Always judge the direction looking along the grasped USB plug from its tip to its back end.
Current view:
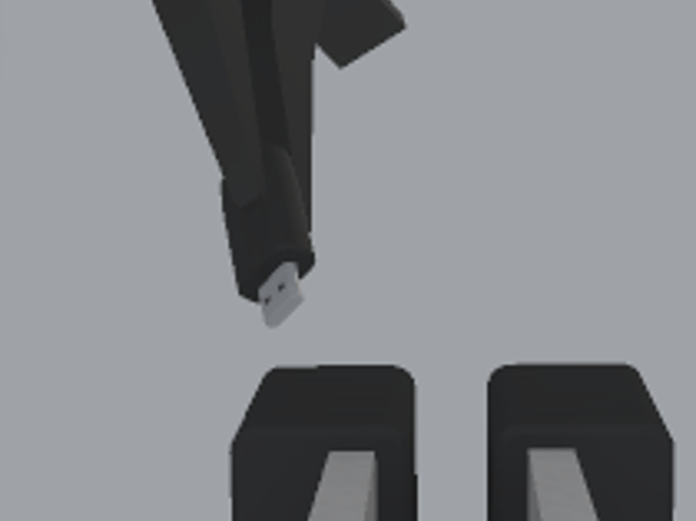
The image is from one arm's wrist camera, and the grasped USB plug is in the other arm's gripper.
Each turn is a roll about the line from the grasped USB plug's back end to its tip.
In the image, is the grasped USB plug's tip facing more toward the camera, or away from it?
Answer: toward
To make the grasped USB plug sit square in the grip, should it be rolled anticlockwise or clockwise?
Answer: clockwise
